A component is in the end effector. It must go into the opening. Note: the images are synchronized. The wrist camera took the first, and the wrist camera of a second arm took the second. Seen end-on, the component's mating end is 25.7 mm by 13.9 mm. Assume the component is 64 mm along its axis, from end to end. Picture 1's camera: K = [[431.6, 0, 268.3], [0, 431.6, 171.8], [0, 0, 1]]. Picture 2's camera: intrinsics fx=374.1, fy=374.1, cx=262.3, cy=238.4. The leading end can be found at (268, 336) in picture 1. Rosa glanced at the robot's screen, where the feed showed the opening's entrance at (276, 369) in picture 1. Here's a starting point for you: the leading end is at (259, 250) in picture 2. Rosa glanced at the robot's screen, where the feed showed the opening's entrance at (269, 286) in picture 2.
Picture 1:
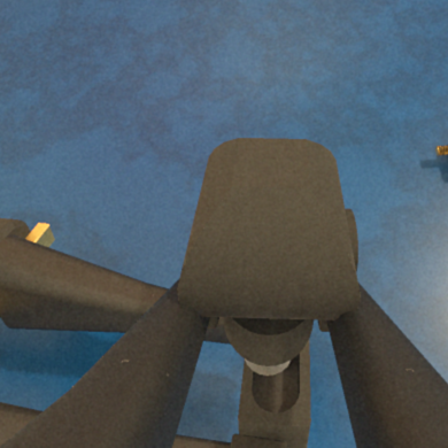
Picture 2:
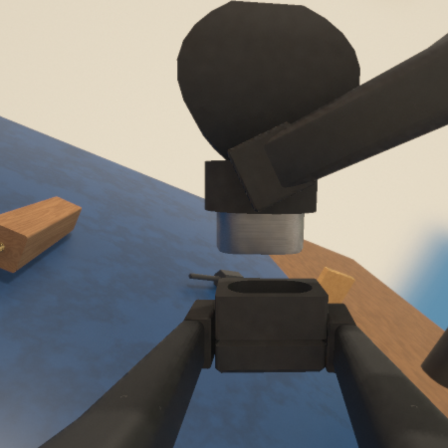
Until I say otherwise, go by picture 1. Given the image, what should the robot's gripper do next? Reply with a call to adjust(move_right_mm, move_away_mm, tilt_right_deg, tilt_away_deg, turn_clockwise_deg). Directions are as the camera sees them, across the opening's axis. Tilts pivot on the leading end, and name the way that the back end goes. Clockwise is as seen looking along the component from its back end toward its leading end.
adjust(3.0, -3.5, 0, 0, 2)
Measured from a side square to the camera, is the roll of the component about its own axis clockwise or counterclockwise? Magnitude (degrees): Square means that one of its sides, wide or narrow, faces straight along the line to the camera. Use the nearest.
0 deg
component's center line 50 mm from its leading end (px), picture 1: (270, 211)
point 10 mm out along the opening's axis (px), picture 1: (277, 351)
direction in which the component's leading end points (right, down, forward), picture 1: [-0.01, 0.81, 0.59]
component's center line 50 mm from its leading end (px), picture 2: (263, 72)
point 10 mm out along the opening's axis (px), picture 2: (270, 254)
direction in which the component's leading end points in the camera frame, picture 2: [-0.02, 0.99, 0.15]
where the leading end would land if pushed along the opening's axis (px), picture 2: (259, 289)
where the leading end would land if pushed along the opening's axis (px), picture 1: (267, 358)
